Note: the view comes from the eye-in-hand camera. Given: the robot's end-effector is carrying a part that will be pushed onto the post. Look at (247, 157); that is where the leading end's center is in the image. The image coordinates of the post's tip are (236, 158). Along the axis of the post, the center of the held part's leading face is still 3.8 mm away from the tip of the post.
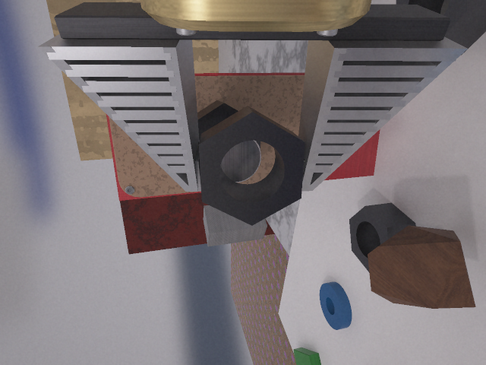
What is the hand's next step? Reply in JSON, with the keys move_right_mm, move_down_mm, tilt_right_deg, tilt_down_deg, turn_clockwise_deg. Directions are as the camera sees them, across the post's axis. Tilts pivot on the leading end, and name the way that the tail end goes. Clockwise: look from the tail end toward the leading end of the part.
{"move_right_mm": -3.8, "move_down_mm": 1.0, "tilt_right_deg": 10, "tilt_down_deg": -1, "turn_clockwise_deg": 0}
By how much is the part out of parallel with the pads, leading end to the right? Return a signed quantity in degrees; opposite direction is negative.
-3
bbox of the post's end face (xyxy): [212, 134, 260, 181]
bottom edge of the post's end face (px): (237, 181)
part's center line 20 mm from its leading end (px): (252, 172)
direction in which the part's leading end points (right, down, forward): [-0.07, -0.34, 0.94]
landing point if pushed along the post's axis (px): (245, 155)
